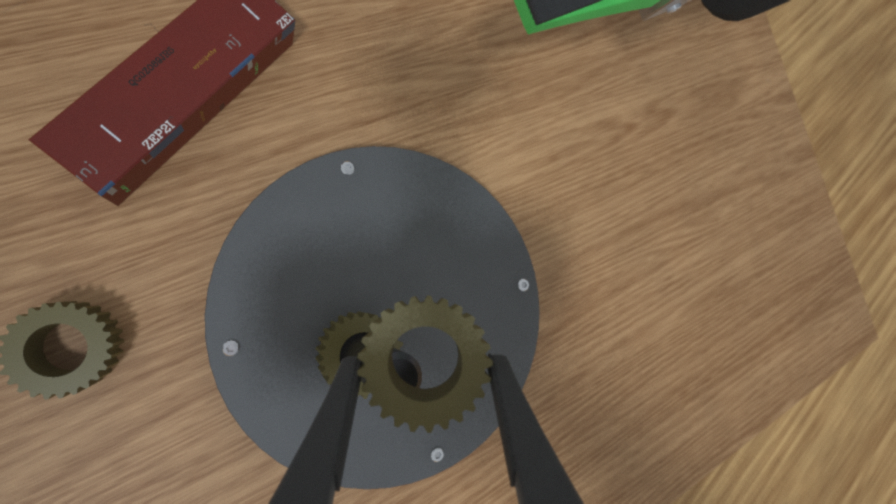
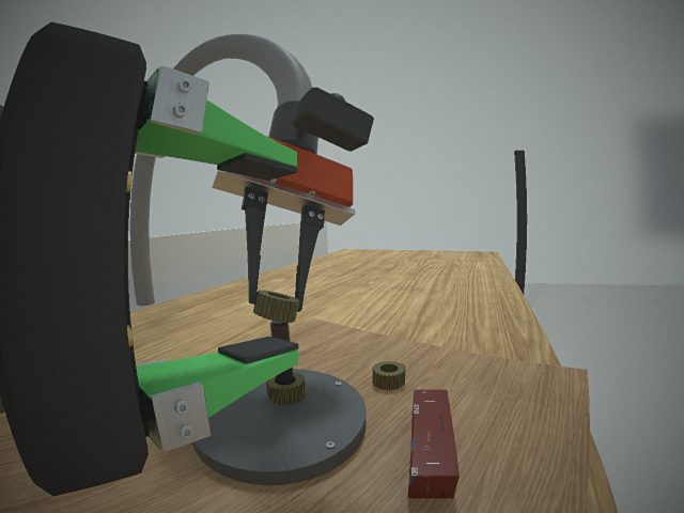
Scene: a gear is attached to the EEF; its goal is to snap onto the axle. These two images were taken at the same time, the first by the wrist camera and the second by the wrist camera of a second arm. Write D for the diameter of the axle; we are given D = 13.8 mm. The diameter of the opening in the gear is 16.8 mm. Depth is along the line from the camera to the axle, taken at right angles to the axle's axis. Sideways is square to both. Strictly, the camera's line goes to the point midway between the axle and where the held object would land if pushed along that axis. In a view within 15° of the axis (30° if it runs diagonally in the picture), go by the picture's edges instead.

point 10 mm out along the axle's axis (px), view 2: [278, 307]
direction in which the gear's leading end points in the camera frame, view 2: [-0.24, 0.97, -0.02]

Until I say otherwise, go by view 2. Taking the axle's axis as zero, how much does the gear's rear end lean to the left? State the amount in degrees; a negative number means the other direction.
-17
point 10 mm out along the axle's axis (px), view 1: [409, 385]

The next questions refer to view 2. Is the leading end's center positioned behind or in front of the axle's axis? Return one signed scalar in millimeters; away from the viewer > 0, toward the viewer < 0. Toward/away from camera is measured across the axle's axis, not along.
-8

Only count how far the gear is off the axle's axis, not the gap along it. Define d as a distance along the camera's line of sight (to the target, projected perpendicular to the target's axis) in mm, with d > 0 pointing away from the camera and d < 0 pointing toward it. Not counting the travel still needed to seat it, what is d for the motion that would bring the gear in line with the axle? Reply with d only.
8
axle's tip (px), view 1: [398, 378]
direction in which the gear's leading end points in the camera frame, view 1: [-0.04, 0.07, 1.00]
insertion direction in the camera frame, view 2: [0.03, 0.99, 0.13]
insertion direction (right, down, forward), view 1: [-0.35, 0.07, 0.94]
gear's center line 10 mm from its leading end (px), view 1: [425, 360]
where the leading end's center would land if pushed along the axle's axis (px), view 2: [274, 324]

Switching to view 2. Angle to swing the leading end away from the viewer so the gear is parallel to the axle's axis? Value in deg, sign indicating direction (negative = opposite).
5
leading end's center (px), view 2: [274, 316]
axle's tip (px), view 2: [279, 320]

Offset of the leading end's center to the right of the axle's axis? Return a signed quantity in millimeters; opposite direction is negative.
-3
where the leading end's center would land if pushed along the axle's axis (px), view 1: [417, 352]
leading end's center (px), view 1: [425, 355]

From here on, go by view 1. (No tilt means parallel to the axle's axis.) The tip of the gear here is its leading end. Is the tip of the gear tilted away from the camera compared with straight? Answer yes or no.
yes

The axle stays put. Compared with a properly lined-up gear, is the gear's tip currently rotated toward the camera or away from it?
The tip is rotated 16° away from the camera.

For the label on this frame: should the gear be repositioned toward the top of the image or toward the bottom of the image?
Bottom

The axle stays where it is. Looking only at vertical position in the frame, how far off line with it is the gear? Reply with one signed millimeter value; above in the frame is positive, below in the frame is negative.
+8 mm
